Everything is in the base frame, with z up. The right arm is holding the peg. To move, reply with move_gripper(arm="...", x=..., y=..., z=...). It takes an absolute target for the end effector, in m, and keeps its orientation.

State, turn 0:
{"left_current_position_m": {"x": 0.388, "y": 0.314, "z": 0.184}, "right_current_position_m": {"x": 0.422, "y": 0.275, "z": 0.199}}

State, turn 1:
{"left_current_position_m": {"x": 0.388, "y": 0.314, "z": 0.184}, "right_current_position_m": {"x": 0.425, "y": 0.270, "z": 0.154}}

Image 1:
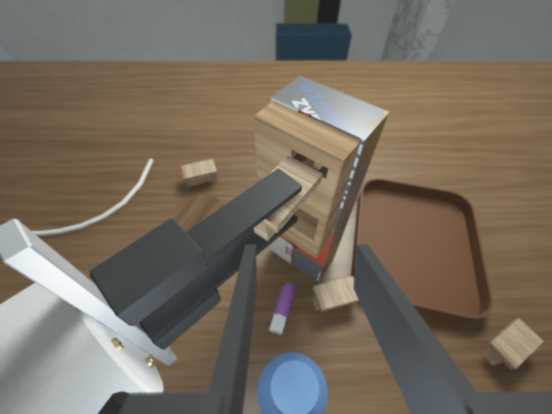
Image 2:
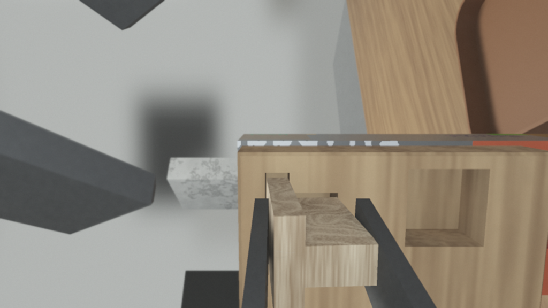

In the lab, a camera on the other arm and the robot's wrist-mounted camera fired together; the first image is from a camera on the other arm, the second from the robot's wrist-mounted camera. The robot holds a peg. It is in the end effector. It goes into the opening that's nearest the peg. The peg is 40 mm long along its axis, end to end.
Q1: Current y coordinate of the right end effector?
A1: 0.270
